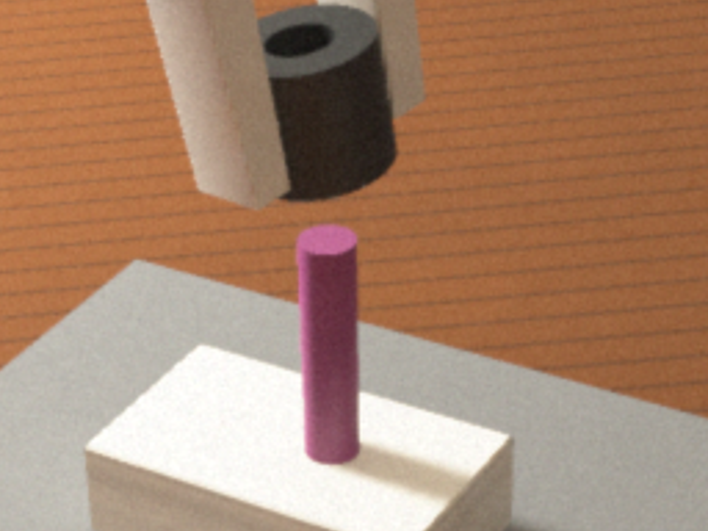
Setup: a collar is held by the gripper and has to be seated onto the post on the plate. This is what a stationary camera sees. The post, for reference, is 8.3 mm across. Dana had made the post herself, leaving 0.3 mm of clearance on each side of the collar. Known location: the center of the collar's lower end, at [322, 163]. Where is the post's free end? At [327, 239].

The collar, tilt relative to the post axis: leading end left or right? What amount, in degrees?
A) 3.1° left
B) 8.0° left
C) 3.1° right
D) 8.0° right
D
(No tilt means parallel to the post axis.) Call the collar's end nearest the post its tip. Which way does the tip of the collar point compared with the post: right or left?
Right
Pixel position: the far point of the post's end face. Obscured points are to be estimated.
[326, 225]
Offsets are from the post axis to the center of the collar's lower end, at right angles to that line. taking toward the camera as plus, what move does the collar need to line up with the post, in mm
-28 mm
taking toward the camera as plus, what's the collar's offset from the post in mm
+28 mm
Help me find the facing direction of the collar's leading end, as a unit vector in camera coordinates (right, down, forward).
[0.22, 0.81, 0.54]
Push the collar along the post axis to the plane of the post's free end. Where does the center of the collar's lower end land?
[326, 348]
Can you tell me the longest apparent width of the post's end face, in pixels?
59
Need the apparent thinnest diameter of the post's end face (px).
29
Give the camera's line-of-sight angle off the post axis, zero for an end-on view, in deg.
60.1
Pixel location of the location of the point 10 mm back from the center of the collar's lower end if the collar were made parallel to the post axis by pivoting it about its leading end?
[320, 91]
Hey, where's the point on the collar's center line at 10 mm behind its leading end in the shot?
[309, 92]
